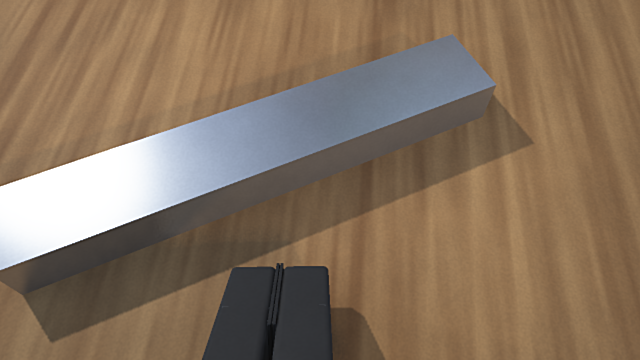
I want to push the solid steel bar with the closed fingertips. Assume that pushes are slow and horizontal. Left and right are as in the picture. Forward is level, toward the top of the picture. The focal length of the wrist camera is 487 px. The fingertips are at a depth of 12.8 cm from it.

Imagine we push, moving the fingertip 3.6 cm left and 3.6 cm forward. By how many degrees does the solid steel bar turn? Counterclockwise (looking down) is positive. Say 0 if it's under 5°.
-18
